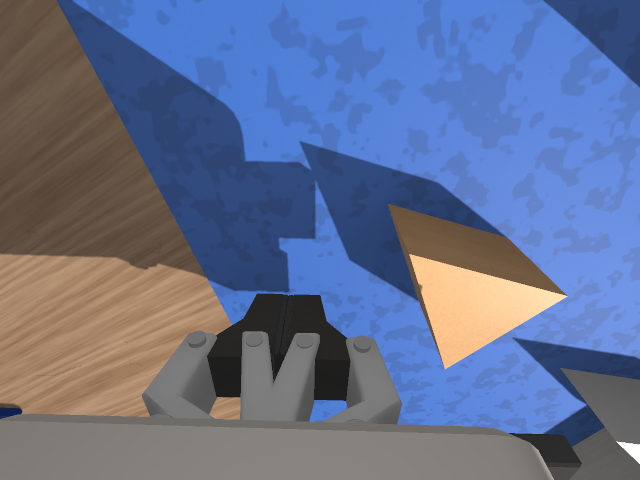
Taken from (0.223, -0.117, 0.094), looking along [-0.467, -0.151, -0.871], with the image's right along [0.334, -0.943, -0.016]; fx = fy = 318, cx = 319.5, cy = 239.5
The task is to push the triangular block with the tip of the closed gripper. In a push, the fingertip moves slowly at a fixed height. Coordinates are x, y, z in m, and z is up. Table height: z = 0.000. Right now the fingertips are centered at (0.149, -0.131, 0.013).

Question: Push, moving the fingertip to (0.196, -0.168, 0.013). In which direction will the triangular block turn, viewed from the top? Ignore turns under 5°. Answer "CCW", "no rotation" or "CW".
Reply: CW
